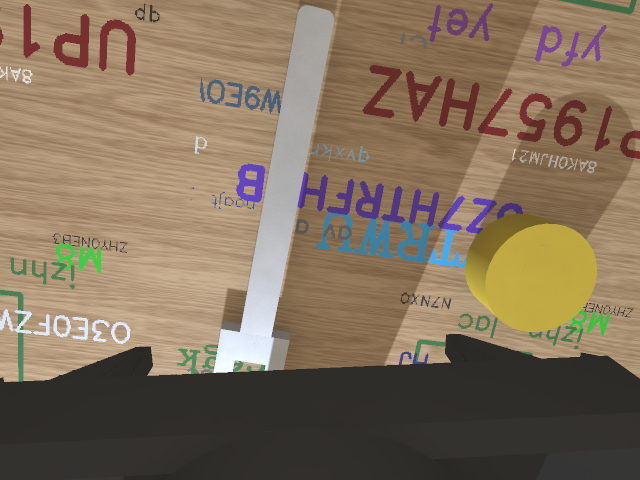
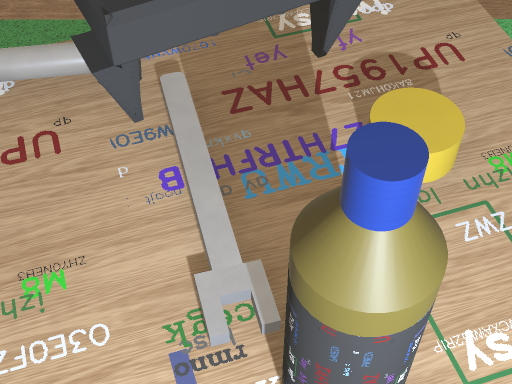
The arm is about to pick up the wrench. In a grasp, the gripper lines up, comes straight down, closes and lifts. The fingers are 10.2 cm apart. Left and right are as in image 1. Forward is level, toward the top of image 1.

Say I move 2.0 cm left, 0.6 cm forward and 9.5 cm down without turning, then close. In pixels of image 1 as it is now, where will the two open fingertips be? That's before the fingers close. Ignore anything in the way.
(169, 261) and (354, 255)

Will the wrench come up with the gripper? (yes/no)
no

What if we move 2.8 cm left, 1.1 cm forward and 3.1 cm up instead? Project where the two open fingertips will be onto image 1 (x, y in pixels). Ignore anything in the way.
(3, 379) and (387, 362)

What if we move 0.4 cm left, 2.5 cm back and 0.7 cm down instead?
(153, 408) and (424, 395)

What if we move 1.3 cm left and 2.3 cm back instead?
(119, 415) and (405, 401)

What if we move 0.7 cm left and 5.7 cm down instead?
(175, 296) and (391, 288)

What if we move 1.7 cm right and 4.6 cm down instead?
(224, 303) and (448, 295)

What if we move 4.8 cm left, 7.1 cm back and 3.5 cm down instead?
(83, 462) and (308, 450)

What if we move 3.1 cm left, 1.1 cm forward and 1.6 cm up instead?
(24, 351) and (365, 337)

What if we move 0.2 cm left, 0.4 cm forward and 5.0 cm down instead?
(181, 293) and (404, 285)
